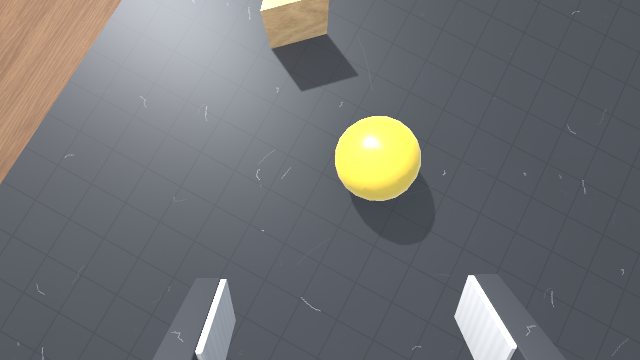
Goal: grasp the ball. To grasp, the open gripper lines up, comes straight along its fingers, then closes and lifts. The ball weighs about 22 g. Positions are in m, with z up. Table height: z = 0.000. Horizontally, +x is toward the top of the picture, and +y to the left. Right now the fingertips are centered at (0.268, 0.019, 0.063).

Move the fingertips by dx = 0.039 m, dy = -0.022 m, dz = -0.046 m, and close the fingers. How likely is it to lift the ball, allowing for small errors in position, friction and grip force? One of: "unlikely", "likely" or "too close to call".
likely
